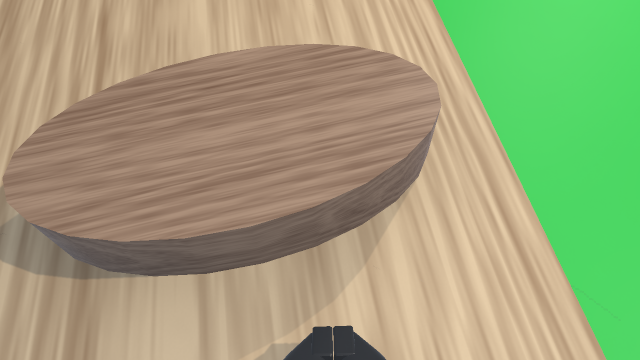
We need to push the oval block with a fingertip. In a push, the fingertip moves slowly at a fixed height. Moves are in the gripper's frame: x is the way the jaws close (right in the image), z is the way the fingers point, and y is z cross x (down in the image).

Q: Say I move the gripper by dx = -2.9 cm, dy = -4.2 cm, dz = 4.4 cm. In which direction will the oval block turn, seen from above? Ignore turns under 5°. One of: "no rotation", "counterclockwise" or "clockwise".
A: no rotation

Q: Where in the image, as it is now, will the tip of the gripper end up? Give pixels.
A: (251, 182)

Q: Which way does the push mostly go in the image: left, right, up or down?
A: up

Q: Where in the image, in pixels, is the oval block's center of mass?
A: (238, 153)

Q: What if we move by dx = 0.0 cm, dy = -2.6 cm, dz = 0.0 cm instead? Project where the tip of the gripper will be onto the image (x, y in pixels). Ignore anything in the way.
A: (330, 267)
